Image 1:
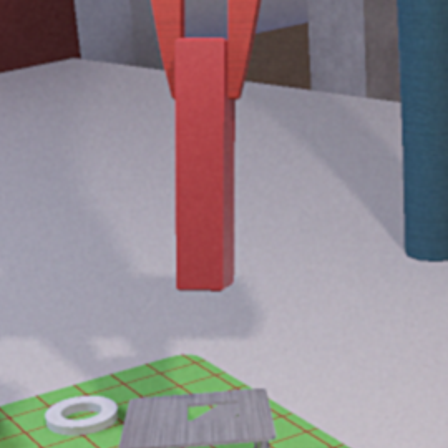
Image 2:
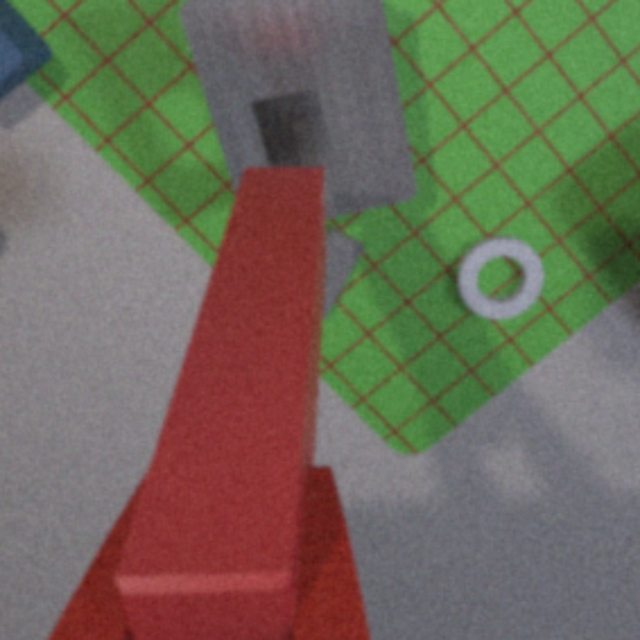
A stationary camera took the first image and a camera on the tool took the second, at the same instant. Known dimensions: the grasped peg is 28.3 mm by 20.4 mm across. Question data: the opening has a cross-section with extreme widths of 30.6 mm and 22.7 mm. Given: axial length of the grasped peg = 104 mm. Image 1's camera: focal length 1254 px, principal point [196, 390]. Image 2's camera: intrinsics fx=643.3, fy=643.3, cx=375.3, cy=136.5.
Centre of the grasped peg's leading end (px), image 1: [205, 287]
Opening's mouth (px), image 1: [212, 410]
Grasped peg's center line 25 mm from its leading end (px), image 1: [205, 230]
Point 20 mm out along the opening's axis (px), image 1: [209, 366]
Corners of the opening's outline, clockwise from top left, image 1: [187, 404], [237, 399], [239, 416], [187, 420]
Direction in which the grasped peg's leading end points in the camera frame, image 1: [0.00, 0.98, 0.20]
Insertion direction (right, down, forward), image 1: [0.09, 0.97, 0.23]
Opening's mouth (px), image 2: [293, 135]
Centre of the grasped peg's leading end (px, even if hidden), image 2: [287, 211]
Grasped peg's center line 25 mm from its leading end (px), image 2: [278, 267]
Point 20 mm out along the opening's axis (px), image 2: [293, 159]
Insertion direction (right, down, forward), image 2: [-0.11, -0.38, 0.92]
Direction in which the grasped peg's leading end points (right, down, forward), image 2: [-0.03, -0.42, 0.90]
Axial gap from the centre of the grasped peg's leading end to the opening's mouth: 55.0 mm
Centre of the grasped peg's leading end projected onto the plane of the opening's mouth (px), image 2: [289, 134]
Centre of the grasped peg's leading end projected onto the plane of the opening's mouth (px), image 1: [215, 410]
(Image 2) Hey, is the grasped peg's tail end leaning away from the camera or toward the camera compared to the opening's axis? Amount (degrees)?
3° away
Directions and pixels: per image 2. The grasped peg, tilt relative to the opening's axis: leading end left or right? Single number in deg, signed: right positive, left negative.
4
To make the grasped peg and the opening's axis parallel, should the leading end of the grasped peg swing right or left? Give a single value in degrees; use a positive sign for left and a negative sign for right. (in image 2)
4
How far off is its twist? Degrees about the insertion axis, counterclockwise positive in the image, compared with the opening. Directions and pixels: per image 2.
-11
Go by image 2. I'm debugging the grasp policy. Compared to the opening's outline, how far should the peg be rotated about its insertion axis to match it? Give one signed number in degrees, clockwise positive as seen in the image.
-11°
